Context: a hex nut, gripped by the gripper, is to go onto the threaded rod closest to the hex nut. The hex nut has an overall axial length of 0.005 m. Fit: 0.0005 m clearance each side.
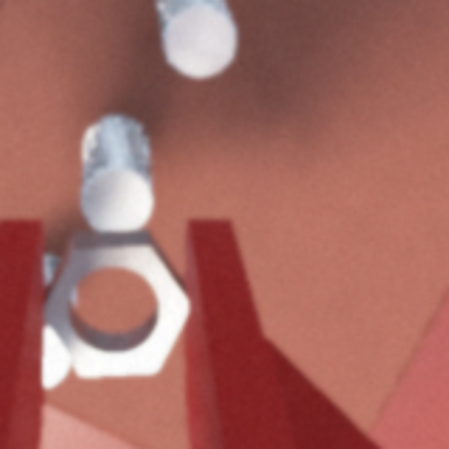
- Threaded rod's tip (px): (116, 201)
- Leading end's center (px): (115, 289)
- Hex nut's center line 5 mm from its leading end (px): (115, 310)
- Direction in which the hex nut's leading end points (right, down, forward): [0.00, -0.18, 0.98]
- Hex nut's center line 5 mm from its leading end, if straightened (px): (115, 310)
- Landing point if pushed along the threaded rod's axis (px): (115, 248)
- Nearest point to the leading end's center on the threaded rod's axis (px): (117, 240)
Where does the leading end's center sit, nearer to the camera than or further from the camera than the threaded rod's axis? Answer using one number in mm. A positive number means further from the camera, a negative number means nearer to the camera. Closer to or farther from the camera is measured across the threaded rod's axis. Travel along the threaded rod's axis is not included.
3.9
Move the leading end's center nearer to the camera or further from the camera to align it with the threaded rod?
Nearer
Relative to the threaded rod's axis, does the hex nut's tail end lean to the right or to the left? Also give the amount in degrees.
0.0°
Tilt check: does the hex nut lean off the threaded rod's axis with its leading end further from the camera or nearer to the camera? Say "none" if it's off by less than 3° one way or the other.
none
